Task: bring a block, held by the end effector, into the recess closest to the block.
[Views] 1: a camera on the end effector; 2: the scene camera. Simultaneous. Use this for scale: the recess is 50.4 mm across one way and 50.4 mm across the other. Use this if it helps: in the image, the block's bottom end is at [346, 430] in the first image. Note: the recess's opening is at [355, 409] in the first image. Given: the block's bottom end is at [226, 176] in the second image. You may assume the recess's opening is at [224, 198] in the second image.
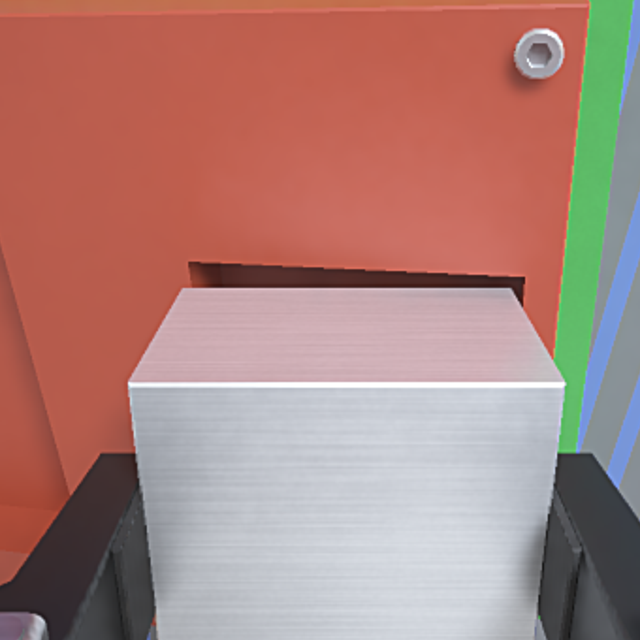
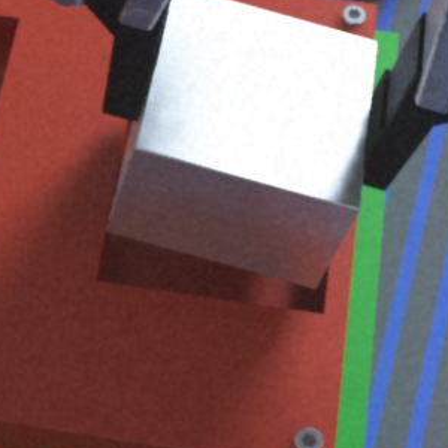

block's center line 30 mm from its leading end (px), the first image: [346, 557]
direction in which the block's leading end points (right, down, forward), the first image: [0.00, -0.38, 0.93]
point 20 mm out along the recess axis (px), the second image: [227, 152]
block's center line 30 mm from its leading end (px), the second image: [261, 94]
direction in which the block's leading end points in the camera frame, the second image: [-0.19, 0.62, 0.76]
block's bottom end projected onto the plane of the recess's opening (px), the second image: [224, 193]
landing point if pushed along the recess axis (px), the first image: [355, 402]

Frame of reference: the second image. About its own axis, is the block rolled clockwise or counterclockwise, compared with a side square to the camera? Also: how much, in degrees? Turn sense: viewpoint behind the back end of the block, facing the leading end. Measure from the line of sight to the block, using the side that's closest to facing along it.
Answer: counterclockwise, 10°

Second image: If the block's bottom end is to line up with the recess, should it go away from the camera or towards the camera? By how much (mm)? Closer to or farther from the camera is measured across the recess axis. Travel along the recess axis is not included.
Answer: towards, 1 mm

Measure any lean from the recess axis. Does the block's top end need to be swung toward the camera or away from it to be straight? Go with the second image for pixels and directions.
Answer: The top end needs to be swung toward the camera.

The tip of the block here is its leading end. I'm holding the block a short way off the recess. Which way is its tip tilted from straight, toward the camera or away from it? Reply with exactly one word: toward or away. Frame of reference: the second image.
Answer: toward

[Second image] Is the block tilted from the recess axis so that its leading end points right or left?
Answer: left

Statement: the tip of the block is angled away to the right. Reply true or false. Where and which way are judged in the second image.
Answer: false

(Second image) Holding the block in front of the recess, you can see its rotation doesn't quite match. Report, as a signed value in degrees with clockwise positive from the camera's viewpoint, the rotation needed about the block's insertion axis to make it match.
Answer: -2 degrees

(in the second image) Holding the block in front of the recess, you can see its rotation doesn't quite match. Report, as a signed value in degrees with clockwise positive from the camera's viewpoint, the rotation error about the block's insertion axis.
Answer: +2 degrees

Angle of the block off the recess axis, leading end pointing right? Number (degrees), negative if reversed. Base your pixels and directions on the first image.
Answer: -9

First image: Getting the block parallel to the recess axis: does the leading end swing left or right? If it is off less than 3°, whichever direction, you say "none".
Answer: right
